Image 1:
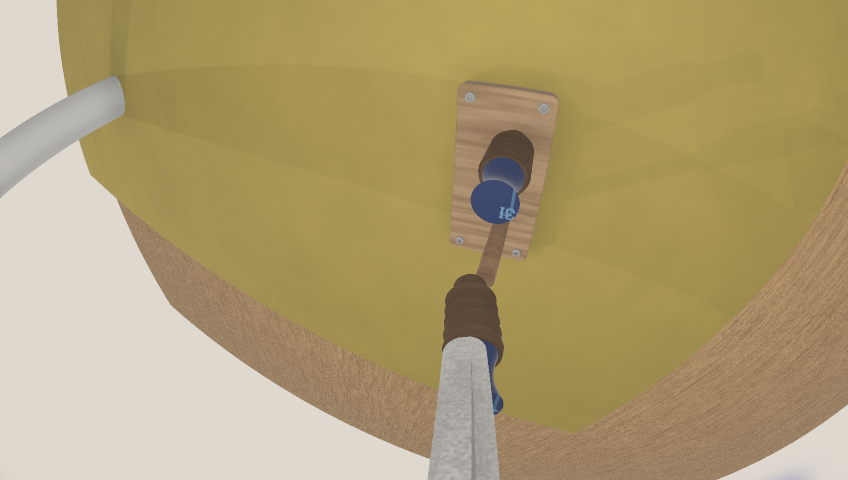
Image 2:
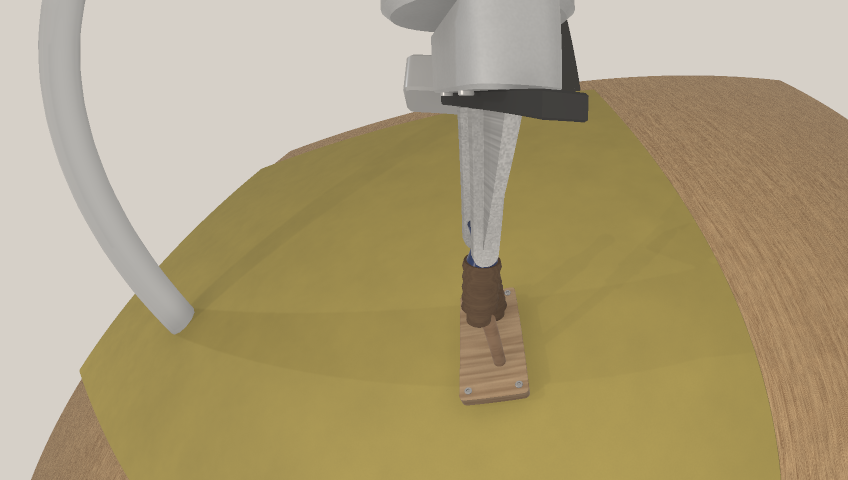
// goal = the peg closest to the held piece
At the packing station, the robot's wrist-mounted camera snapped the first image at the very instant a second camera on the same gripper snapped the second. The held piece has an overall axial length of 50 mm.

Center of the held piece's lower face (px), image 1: [470, 287]
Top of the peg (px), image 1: [484, 280]
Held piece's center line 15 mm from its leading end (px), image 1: [471, 314]
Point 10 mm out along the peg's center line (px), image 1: [478, 300]
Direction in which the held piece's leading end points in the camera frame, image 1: [0.09, -0.44, 0.90]
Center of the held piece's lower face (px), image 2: [478, 320]
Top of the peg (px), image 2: [488, 319]
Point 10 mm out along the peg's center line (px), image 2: [484, 307]
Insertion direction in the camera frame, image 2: [0.31, 0.77, 0.56]
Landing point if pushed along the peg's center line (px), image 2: [479, 324]
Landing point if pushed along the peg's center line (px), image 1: [472, 281]
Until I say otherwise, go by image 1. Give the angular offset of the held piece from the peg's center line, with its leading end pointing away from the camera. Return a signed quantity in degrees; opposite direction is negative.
14
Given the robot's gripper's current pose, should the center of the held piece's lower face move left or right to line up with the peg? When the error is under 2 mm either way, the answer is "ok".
Right
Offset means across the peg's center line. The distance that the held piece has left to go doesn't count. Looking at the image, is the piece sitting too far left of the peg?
Yes
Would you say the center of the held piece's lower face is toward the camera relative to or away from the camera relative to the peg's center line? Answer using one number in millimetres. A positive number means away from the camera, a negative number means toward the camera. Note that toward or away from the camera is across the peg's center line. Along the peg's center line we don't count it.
2.3
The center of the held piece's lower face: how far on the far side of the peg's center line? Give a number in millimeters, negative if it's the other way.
2.3
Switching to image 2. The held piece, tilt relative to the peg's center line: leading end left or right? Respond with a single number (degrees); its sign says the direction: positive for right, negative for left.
-16
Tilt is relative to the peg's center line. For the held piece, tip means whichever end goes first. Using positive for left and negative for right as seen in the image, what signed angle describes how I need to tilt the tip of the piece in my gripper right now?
-16°
